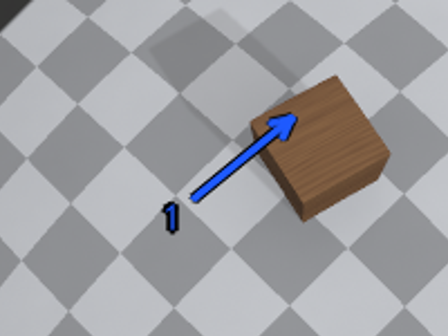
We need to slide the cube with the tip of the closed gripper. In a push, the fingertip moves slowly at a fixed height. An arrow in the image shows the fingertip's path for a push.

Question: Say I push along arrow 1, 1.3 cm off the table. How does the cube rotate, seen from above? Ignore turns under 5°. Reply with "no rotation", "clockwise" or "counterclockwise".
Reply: clockwise

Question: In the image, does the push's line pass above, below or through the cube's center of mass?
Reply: Above it

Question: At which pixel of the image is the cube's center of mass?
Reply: (318, 151)

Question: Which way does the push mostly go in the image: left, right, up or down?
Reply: right
